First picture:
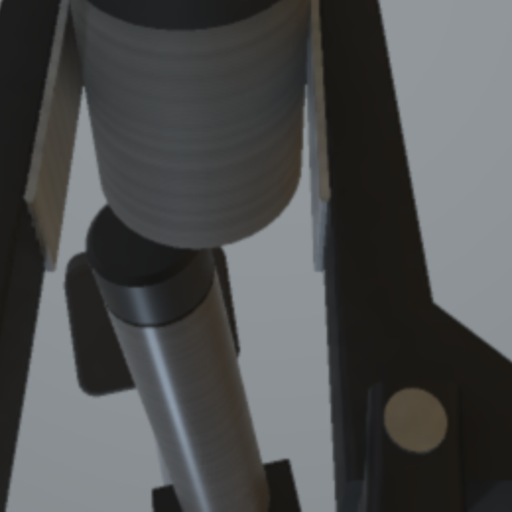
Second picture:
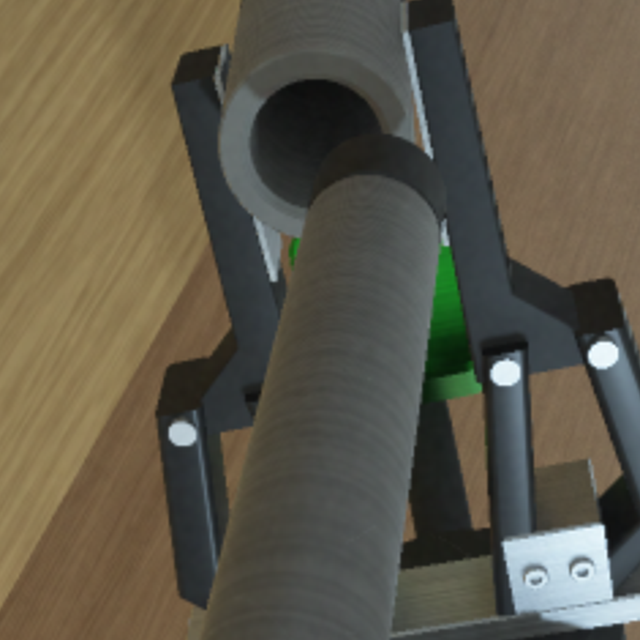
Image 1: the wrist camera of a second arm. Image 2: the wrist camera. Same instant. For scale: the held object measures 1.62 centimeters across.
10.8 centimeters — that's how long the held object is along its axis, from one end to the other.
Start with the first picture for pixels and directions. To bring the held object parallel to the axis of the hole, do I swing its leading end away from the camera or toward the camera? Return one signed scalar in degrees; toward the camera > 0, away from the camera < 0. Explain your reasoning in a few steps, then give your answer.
Leading end at (143, 229)
50 mm back along its center line: (199, 410)
If it were straight, that would be at (166, 404)
The difference has a component of 12.0 px toward the camera
At about 5.91 px/mm, that's 12.0 / 5.91 = 2.0 mm
Its back end leans asin(2.0 / 50) = 2° that way, so its leading end points away from the camera
=> 2
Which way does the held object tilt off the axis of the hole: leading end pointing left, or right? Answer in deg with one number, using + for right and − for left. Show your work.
Leading end at (143, 229)
50 mm back along its center line: (199, 410)
If it were straight, that would be at (166, 404)
The difference has a component of 32.5 px right
At about 6.09 px/mm, that's 32.5 / 6.09 = 5.3 mm
Its back end leans asin(5.3 / 50) = 6° that way, so its leading end points left
=> -6
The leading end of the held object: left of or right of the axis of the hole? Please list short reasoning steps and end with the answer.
Leading end at (143, 229), hole at (201, 162)
Gap along the axis ≈ 12.7 mm
Pushed straight in, it lands at (136, 171)
Its miss has a component of 65.3 px left
Scale that way ≈ 7.99 px/mm
Offset = 65.3 / 7.99 = 8.2 mm
=> left
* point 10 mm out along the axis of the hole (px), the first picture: (203, 209)
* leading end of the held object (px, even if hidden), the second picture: (380, 192)
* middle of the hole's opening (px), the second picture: (316, 150)
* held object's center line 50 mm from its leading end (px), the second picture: (331, 450)
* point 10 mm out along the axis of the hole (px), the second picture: (314, 186)
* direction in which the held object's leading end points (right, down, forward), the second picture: [0.11, -0.73, 0.67]
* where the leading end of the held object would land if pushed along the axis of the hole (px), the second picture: (379, 146)
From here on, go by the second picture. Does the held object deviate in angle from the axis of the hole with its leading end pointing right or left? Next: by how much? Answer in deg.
right, 6°
